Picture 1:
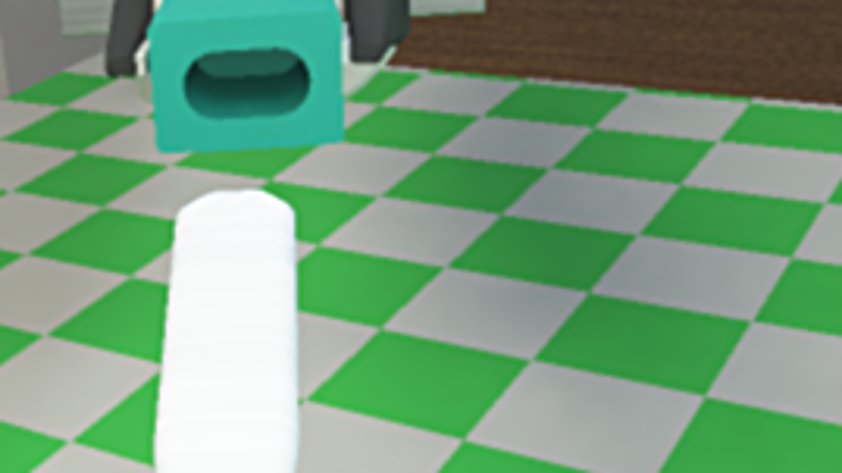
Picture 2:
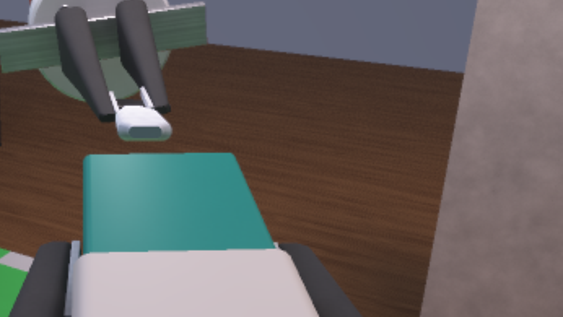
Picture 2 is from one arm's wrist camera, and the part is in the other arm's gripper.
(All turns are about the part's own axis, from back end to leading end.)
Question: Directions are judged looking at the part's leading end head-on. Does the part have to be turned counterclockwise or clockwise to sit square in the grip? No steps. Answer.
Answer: Counterclockwise
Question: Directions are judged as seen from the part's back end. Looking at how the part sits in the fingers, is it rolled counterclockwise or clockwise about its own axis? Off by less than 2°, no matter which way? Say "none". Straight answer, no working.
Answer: Counterclockwise
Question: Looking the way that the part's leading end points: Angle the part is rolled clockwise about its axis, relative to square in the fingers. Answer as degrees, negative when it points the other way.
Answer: -9
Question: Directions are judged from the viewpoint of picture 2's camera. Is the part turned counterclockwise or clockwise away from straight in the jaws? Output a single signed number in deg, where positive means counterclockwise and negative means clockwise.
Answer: -9
